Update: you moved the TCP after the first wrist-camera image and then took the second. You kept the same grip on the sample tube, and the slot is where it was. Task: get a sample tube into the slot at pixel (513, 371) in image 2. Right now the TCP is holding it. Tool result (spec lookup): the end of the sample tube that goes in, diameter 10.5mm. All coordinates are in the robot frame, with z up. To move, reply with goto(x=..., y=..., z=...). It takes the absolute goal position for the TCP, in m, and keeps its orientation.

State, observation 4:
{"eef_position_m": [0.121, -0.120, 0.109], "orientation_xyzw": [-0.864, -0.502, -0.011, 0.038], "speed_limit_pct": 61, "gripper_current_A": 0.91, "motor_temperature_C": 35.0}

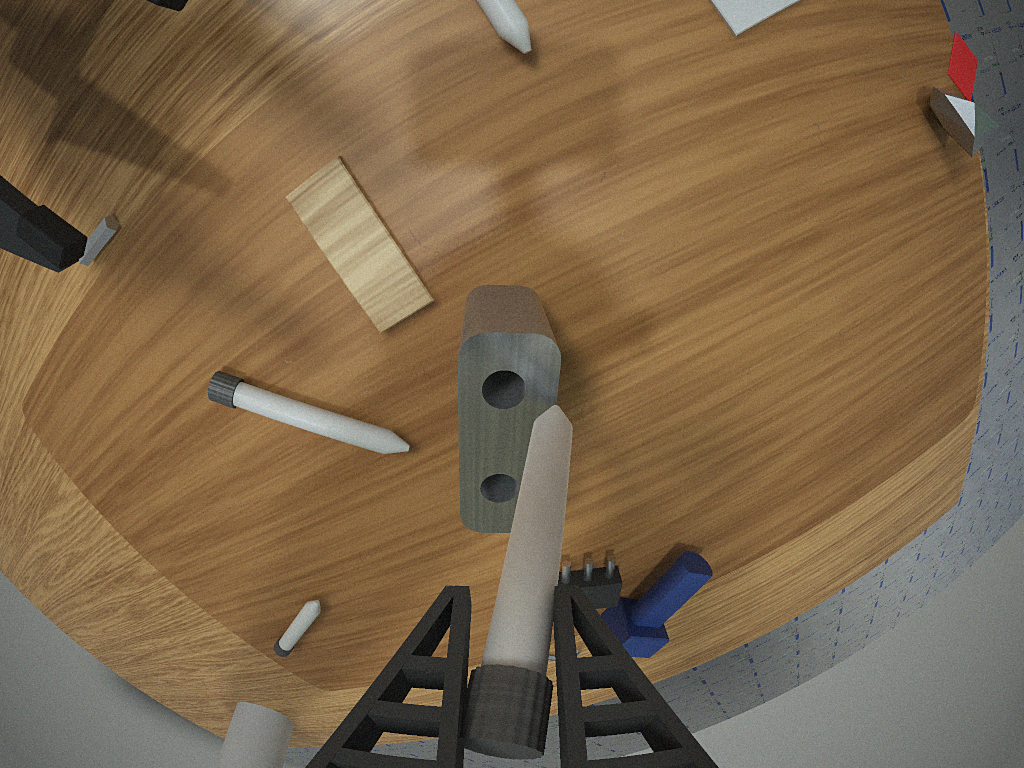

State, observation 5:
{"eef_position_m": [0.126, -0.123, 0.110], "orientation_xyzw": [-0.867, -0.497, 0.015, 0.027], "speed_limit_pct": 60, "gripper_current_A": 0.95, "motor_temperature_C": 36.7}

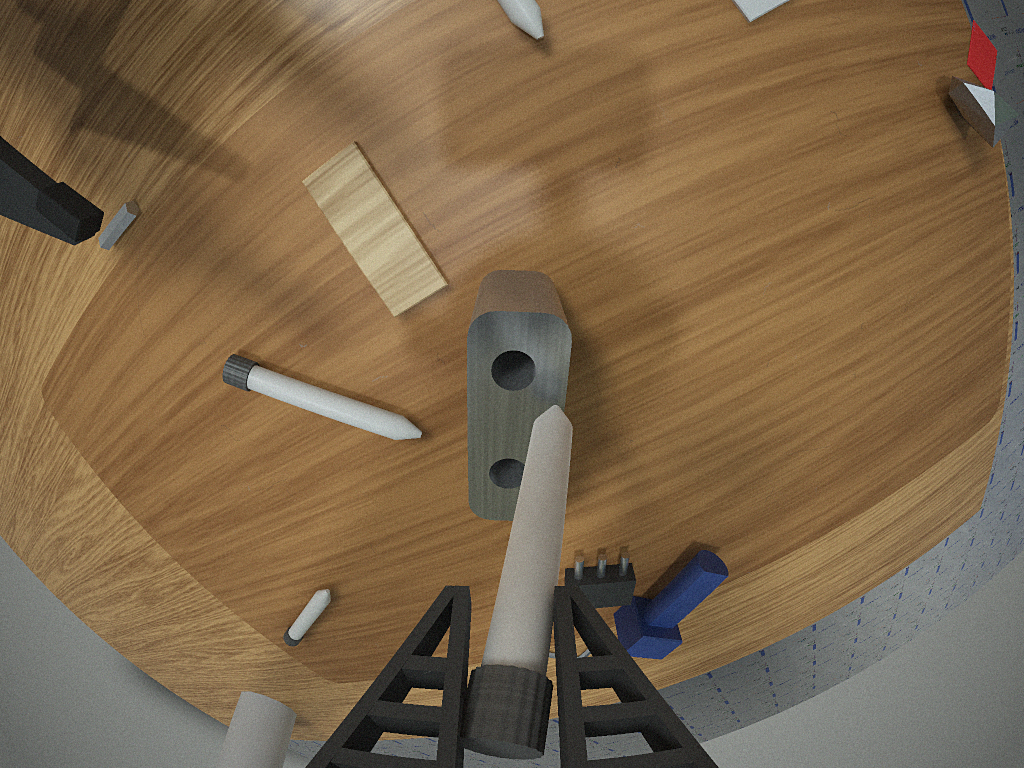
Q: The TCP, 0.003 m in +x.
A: goto(x=0.129, y=-0.123, z=0.110)
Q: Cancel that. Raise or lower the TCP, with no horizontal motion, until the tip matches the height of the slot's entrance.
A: goto(x=0.126, y=-0.123, z=0.107)
